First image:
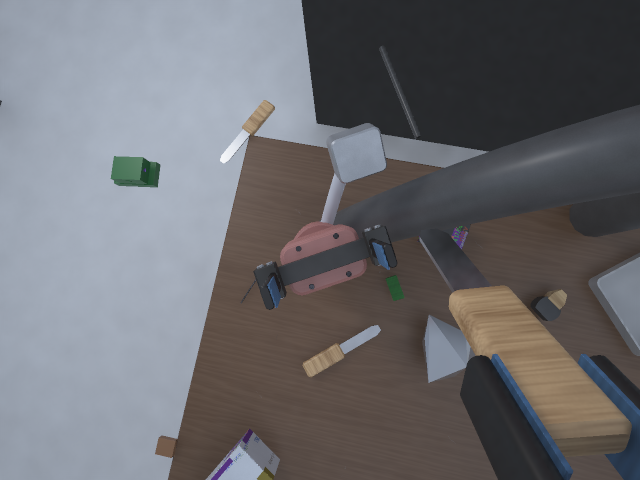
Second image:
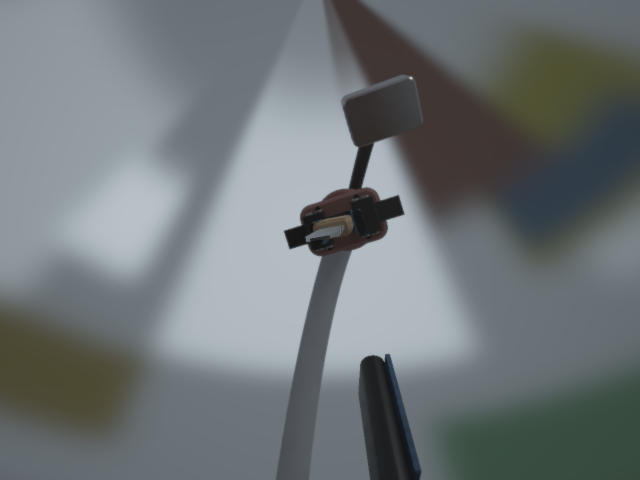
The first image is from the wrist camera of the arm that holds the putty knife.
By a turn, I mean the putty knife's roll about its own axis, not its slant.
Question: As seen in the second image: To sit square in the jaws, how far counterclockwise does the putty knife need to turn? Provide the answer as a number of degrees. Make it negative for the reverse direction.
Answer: 7
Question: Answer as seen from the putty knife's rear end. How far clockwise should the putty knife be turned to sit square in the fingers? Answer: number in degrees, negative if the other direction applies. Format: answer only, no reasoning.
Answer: 7
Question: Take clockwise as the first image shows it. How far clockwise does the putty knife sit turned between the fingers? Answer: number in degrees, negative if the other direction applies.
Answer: -7
